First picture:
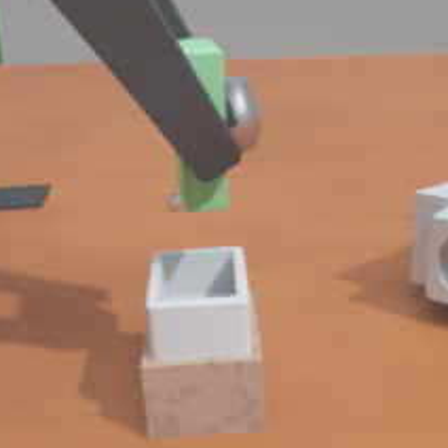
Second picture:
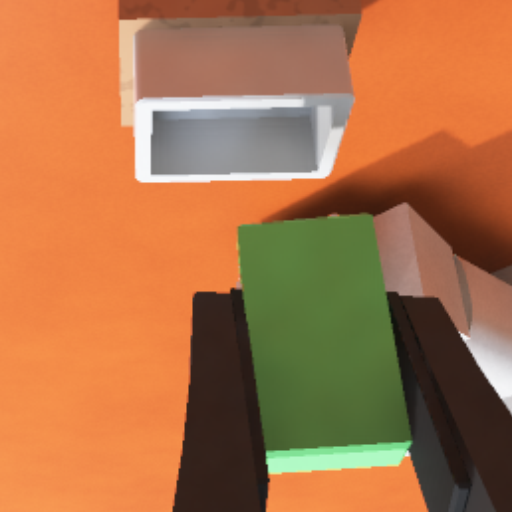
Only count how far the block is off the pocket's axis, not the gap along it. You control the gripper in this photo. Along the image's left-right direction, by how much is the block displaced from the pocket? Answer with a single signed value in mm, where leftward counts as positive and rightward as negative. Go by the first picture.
-2.0 mm
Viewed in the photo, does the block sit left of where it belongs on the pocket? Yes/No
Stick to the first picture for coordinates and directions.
No
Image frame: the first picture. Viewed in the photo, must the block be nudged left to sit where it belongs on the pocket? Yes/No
Yes
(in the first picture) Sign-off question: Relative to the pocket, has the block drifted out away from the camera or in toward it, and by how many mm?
Out away from the camera, 7.4 mm
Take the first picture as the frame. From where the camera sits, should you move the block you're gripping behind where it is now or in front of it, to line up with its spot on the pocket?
In front
